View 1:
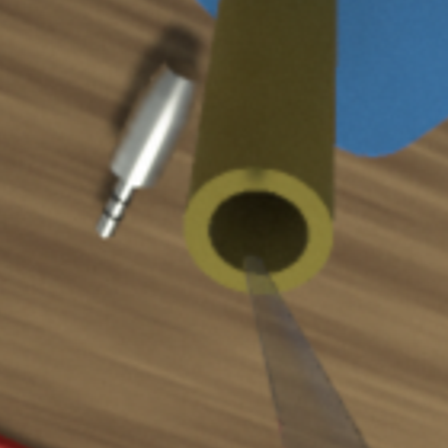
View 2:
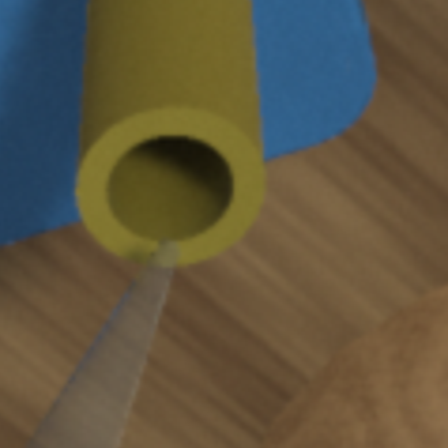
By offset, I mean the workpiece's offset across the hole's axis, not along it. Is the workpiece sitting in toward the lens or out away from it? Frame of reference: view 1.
in
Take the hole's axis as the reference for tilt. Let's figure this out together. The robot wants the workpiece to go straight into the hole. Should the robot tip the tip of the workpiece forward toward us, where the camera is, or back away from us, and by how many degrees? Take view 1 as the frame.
Forward toward us, 5 degrees.
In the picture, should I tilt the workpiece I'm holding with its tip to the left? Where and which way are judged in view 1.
No
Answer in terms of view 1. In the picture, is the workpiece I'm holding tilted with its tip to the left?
Yes
